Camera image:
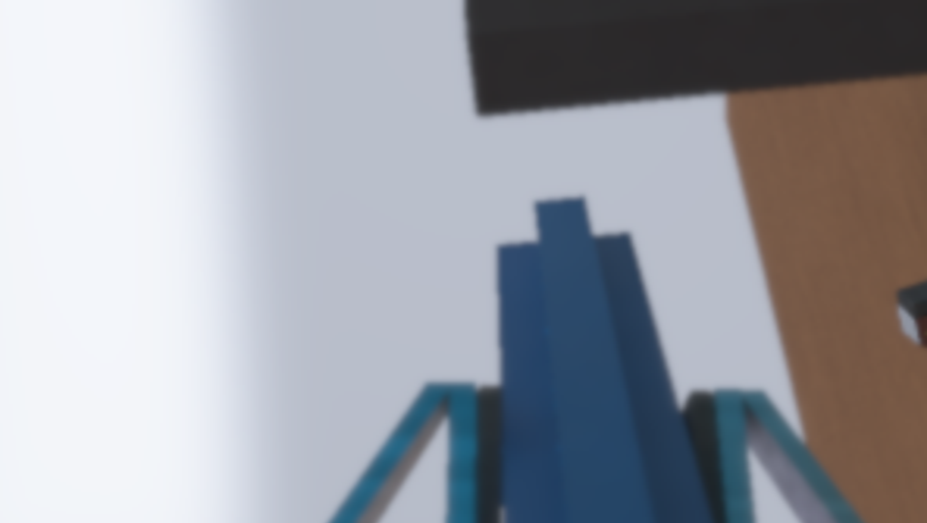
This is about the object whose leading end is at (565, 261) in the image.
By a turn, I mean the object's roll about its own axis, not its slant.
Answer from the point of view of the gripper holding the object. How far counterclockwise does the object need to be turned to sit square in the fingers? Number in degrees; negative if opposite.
-7.4
